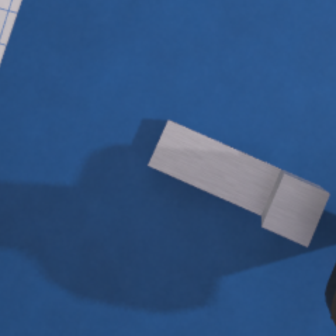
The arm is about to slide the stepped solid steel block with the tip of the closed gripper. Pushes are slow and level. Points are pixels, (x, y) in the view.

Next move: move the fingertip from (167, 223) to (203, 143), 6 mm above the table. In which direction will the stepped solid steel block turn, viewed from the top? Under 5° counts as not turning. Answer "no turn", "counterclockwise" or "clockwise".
clockwise
